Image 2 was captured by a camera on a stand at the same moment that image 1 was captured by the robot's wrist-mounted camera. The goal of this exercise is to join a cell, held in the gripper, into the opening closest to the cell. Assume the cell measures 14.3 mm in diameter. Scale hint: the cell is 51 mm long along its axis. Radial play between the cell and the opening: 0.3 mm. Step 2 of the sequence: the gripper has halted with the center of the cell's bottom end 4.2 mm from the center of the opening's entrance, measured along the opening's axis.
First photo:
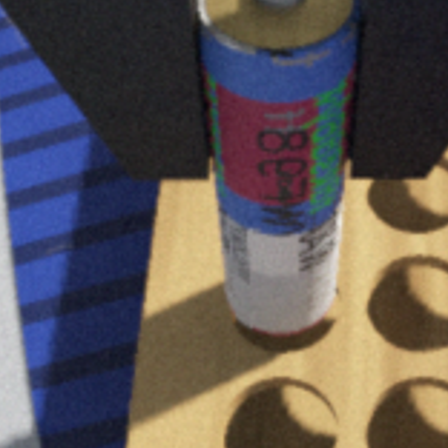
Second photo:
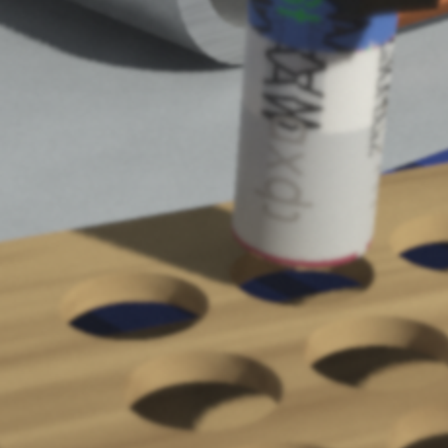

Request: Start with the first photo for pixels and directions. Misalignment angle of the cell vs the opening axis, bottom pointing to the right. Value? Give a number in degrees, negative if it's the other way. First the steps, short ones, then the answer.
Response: Bottom at (280, 288)
30 mm back along its center line: (279, 142)
If it were straight, that would be at (254, 152)
The difference has a component of 26.2 px to the right
At about 9.68 px/mm, that's 26.2 / 9.68 = 2.7 mm
Its upper end leans asin(2.7 / 30) = 5° that way, so its bottom points to the left
Final answer: -5

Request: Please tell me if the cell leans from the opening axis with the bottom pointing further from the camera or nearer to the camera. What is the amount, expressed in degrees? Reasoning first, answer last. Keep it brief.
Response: If it were straight, the cell would be seen about 29° from end-on
It's seen about 30° from end-on
Its upper end leans 30 - 29 = 1° further from the camera, so its bottom points nearer to the camera
Final answer: 1° nearer
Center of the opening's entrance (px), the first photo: (285, 303)
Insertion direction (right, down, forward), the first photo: [0.10, 0.52, 0.85]
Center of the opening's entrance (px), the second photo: (302, 273)
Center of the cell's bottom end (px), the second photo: (301, 235)
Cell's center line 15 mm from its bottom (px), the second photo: (314, 100)
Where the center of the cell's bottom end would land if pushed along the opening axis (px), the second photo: (301, 272)
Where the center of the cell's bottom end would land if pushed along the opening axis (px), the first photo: (283, 303)
